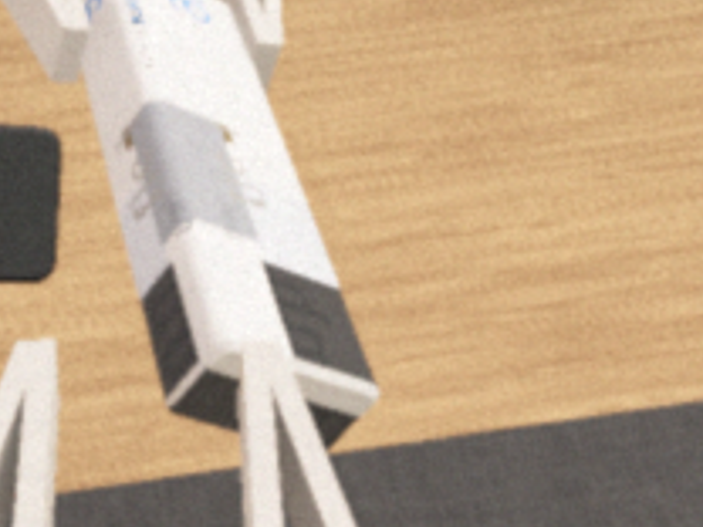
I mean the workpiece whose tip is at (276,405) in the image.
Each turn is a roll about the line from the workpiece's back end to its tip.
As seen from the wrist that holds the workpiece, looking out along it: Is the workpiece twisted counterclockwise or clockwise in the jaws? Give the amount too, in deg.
Counterclockwise, 21°
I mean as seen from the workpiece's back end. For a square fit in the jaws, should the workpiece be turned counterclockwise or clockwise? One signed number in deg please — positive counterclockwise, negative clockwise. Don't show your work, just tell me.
-21
